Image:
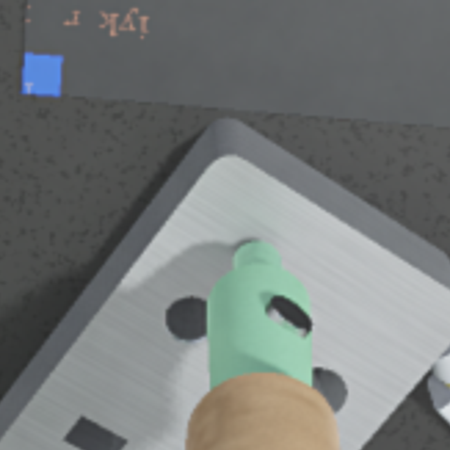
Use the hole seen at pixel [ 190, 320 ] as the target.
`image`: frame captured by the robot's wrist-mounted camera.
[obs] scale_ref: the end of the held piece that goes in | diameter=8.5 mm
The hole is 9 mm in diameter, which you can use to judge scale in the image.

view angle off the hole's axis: 32 degrees
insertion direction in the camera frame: [-0.06, -0.33, 0.94]
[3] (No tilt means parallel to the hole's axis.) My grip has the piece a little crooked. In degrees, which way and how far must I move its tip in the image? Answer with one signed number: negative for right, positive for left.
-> 2°
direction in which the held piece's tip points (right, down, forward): [-0.02, -0.32, 0.95]
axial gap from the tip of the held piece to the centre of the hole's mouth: 2.4 mm
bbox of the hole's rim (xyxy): [165, 298, 215, 341]
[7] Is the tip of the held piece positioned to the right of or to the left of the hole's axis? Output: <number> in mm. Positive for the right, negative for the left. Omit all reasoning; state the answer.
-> 12.3
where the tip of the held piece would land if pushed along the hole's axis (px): (256, 255)
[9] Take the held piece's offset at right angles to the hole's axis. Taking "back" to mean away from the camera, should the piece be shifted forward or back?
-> back
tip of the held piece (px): (257, 262)
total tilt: 2 degrees
